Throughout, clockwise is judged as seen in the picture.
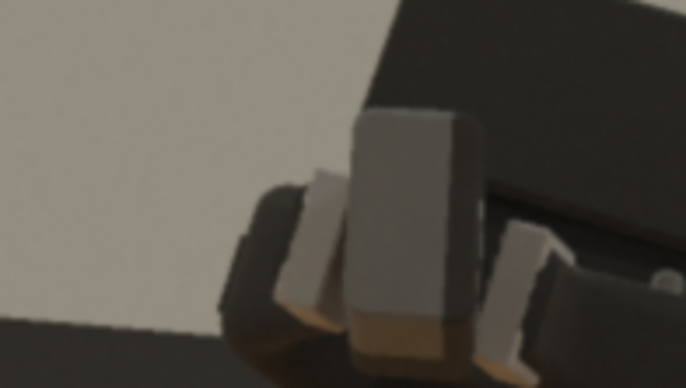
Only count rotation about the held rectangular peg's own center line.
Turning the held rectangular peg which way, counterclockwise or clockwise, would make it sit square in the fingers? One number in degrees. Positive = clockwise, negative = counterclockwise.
14.6
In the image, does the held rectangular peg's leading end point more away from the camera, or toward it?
toward
